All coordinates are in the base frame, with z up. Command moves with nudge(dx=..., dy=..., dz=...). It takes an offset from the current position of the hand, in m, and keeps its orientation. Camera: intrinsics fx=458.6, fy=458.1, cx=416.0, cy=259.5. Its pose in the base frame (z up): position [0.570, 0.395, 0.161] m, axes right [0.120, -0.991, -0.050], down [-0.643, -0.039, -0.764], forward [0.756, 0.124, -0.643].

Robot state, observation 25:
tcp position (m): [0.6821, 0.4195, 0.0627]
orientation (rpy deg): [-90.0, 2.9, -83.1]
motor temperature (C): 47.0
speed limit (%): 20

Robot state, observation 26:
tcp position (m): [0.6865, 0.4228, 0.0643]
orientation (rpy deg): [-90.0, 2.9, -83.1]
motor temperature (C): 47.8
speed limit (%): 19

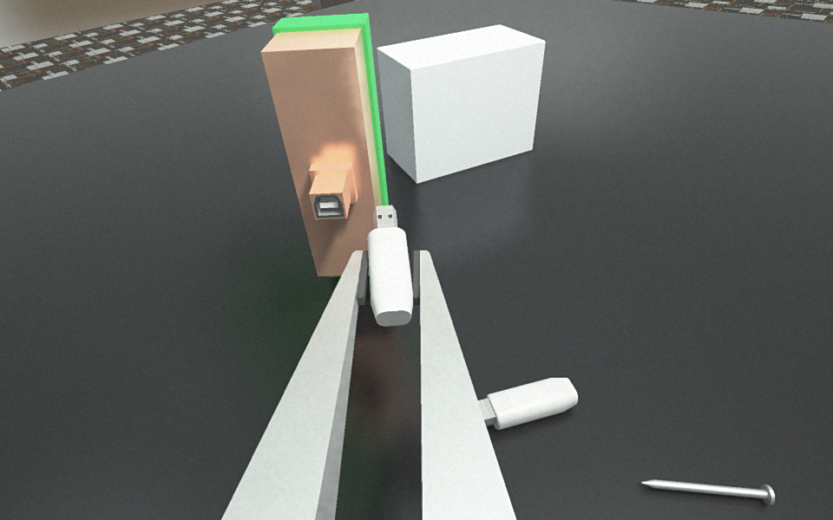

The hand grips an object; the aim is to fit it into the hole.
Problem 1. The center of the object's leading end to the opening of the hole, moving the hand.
nudge(dx=0.0011, dy=0.0206, dz=0.0013)
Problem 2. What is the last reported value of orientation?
[-90.0, 2.9, -83.1]
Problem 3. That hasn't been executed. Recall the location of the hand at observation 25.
[0.6821, 0.4195, 0.0627]
